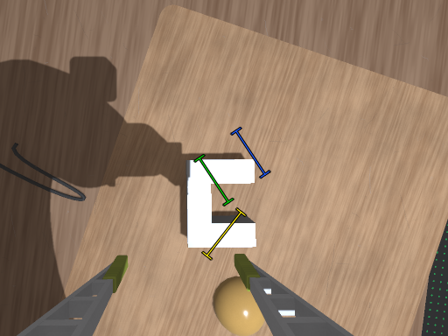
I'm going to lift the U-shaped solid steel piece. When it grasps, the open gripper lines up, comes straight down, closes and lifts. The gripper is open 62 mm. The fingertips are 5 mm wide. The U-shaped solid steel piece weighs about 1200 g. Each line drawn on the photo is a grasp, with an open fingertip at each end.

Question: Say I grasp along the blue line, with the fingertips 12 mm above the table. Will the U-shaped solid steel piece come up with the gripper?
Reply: No.
